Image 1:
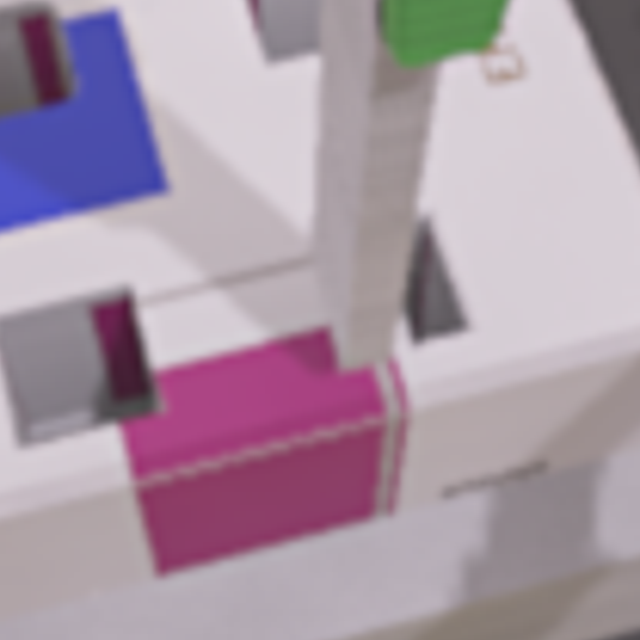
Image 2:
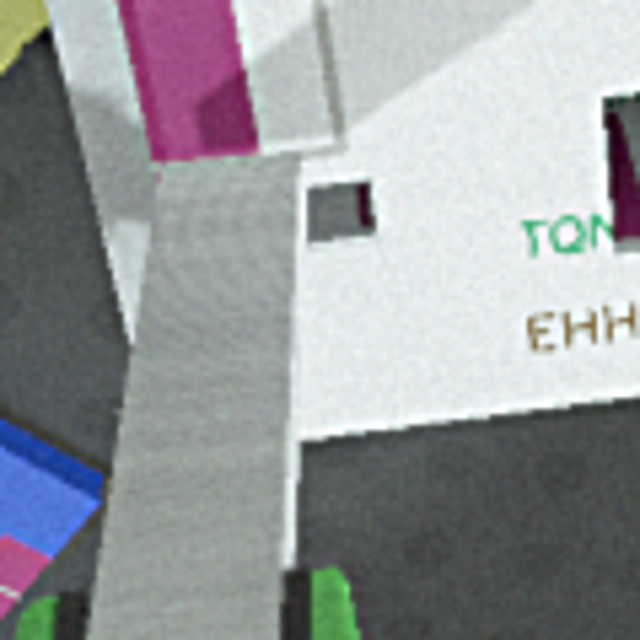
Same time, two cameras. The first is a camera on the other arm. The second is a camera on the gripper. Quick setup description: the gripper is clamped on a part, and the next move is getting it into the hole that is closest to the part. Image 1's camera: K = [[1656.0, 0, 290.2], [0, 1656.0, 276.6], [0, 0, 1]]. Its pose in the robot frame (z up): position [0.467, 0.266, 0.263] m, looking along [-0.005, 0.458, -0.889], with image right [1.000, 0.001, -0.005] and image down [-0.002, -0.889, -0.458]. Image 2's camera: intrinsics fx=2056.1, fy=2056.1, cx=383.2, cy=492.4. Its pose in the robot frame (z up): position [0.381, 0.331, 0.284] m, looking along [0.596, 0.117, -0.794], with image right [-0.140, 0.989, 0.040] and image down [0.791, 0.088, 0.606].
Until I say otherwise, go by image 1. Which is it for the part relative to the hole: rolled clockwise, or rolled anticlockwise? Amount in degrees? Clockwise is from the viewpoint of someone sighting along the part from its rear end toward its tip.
2 deg clockwise
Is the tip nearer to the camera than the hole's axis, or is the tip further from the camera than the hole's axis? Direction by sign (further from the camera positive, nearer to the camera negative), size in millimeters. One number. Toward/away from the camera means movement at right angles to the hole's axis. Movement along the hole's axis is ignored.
-8
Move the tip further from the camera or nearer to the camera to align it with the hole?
Further
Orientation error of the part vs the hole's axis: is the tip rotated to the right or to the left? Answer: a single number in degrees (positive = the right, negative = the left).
-1
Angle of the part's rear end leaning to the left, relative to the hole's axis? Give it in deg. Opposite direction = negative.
-1
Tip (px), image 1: (351, 306)
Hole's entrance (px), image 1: (421, 276)
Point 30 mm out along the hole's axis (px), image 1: (444, 118)
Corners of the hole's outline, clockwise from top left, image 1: (373, 226), (429, 212), (471, 328), (413, 343)
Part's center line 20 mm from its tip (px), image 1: (360, 209)
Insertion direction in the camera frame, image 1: [0.01, 0.46, 0.89]
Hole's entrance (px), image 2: (301, 220)
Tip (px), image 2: (234, 180)
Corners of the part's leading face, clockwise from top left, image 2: (160, 163), (300, 149), (307, 197), (169, 210)
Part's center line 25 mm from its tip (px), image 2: (219, 333)
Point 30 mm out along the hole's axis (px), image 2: (304, 398)
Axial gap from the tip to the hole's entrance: 7 mm
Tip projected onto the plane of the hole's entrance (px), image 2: (235, 141)
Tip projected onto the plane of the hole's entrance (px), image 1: (349, 339)
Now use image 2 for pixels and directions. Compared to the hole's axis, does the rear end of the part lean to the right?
No
